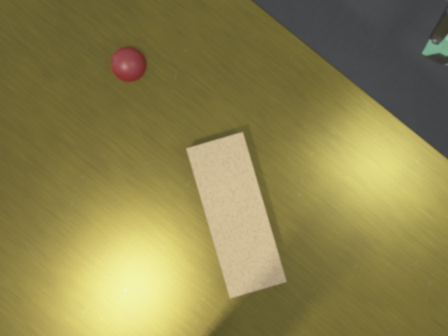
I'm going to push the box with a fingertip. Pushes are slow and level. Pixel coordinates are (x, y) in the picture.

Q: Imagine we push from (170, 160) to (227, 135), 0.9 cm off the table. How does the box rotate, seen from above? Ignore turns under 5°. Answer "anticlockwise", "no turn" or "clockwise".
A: clockwise

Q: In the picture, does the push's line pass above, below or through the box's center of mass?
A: Above it

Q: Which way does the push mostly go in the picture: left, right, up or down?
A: right
